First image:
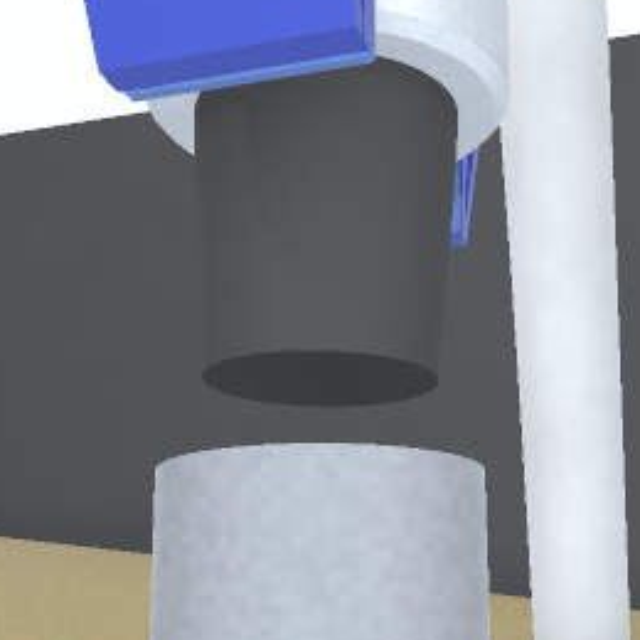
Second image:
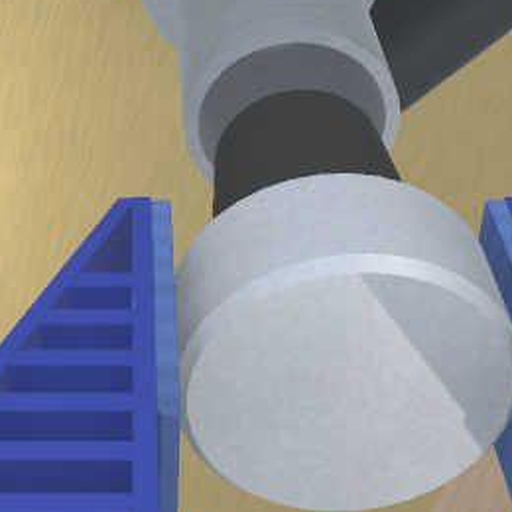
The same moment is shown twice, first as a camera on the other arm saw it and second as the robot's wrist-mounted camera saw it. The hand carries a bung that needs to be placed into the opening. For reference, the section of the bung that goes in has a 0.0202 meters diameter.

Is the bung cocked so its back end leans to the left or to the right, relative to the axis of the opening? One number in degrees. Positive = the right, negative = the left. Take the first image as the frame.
1
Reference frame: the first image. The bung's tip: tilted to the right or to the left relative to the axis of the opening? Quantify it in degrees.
1 degree left
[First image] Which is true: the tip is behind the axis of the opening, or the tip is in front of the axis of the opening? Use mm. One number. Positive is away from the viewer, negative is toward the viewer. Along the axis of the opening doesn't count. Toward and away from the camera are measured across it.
0.1
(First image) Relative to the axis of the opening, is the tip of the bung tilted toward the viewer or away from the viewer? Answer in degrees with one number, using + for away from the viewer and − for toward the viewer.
0
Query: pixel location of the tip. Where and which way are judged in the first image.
(320, 381)
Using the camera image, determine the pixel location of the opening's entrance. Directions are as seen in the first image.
(320, 473)
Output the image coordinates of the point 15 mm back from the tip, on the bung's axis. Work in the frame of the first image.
(324, 192)
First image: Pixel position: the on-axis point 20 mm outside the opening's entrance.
(320, 216)
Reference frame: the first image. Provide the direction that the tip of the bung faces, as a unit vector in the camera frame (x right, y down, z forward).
[-0.02, 0.98, -0.20]
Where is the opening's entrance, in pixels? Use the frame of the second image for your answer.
(291, 123)
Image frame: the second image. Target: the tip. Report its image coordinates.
(297, 160)
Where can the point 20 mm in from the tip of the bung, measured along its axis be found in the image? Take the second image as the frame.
(325, 288)
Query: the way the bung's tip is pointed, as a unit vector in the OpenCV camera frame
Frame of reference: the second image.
[0.00, -0.48, 0.88]
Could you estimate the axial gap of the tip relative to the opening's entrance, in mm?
7.0
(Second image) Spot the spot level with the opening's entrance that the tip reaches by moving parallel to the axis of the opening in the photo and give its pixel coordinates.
(290, 123)
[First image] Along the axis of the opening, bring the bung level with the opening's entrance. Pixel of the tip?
(320, 474)
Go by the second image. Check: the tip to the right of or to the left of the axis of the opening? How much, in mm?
0.1 mm left
